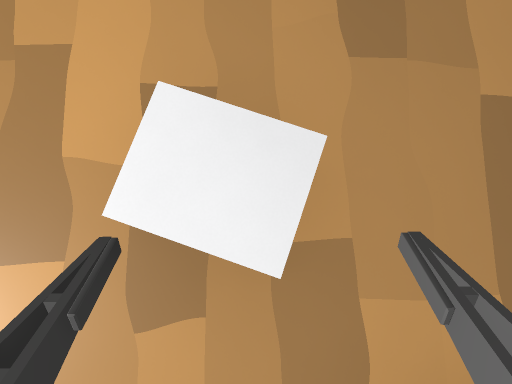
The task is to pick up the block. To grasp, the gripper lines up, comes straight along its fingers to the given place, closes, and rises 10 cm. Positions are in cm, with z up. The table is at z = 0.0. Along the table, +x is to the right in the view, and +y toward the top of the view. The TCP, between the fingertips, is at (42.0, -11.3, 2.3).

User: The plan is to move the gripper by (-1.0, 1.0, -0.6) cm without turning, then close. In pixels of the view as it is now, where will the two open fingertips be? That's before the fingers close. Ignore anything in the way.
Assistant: (102, 215) and (363, 210)

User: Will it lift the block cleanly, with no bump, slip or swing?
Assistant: Yes

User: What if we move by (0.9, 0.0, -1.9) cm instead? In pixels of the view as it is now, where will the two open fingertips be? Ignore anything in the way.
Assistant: (163, 244) and (403, 240)

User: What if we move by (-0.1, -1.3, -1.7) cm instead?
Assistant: (133, 278) and (380, 274)
